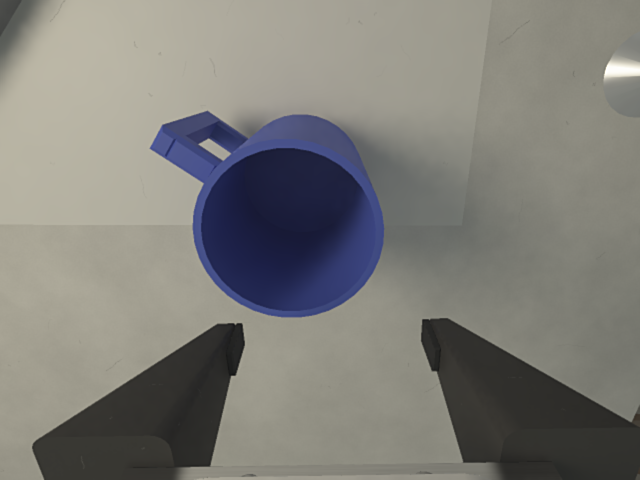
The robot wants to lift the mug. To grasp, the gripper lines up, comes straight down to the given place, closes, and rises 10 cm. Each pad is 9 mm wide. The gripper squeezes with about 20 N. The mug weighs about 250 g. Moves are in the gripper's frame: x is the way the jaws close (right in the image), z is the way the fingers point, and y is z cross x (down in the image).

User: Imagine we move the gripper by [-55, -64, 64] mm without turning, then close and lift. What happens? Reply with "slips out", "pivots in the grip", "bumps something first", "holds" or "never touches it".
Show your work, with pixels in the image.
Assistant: Open fingertips: [132, 131] and [272, 126]
Their height above the table: 77 mm
Way in: a finger hits the mug at [266, 145].
Answer: bumps something first
